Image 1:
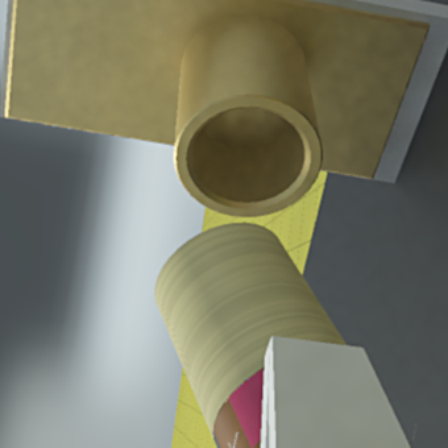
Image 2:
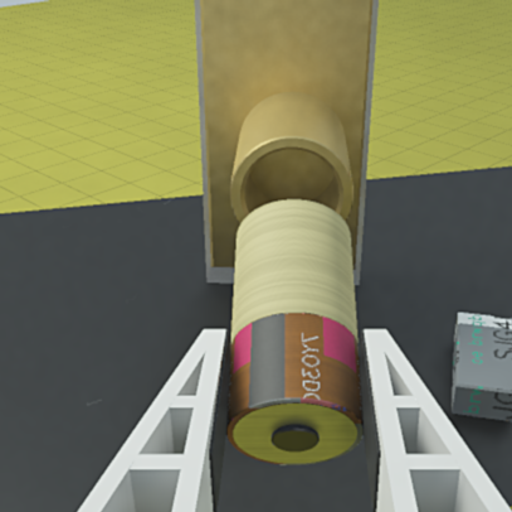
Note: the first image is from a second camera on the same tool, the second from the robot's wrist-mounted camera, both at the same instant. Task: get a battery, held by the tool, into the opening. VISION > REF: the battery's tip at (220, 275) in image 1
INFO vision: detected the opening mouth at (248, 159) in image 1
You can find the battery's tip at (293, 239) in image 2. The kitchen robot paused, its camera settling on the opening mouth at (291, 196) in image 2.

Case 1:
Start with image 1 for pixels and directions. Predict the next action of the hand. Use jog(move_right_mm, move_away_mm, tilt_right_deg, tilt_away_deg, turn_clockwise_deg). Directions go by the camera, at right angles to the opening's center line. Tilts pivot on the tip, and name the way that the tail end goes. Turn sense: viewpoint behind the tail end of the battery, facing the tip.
jog(6.5, 2.0, -21, -4, 0)
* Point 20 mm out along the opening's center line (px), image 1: (251, 213)
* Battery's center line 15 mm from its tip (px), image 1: (251, 334)
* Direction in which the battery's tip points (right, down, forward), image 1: [-0.36, -0.55, 0.76]
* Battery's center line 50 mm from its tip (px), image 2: (295, 435)
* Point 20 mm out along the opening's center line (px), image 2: (291, 227)
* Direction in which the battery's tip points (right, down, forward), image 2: [-0.01, -0.78, 0.62]
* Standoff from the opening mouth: 41 mm
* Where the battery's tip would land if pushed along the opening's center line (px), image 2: (293, 173)
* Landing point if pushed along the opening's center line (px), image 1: (219, 153)
